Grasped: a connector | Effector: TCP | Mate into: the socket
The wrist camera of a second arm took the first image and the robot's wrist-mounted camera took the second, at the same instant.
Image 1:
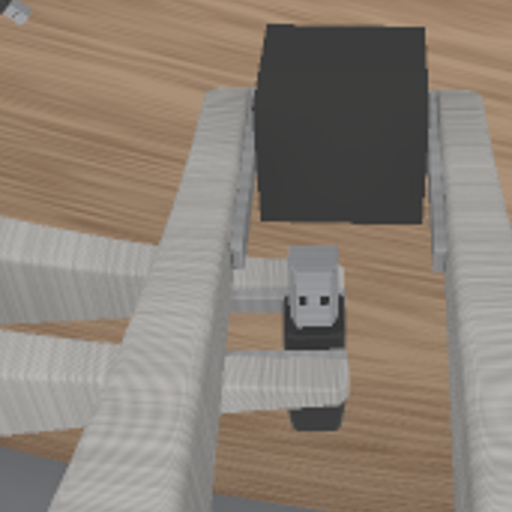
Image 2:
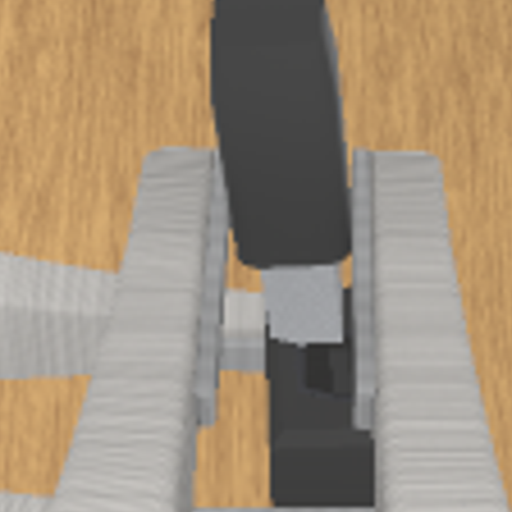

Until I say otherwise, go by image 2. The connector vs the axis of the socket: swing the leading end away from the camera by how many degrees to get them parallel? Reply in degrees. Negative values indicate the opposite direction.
-0.5

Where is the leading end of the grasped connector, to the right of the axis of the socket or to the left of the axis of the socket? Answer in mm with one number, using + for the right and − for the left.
-3.6

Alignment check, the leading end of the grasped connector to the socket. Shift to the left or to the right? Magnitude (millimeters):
Right, 3.6 mm

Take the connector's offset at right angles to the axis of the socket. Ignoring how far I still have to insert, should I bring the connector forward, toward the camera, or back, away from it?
I should bring it back.

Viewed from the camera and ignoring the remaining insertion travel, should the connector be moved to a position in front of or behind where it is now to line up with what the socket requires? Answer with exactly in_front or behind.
behind

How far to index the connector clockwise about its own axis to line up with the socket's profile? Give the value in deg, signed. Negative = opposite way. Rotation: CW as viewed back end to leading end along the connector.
-3.4

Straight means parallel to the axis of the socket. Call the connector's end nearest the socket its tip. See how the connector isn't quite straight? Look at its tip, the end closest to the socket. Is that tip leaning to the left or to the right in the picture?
Right

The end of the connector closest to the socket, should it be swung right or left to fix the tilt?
It should be swung left.
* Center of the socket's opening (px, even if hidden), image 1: (332, 193)
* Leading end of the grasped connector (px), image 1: (313, 259)
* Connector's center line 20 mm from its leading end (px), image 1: (314, 345)
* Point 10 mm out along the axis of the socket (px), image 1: (333, 238)
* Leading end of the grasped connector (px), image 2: (307, 317)
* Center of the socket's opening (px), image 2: (340, 365)
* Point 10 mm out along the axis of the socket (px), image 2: (342, 301)
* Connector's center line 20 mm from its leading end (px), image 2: (287, 170)
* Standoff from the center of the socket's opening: 11.0 mm
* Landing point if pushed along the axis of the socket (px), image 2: (306, 387)
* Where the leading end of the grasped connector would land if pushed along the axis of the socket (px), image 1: (311, 209)

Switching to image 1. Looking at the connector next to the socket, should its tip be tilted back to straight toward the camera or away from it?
Its tip should be tilted back toward the camera.

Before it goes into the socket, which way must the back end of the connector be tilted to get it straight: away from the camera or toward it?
The back end must be tilted 5.4° away from the camera.

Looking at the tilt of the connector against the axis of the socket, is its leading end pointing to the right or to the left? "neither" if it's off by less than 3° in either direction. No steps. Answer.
neither
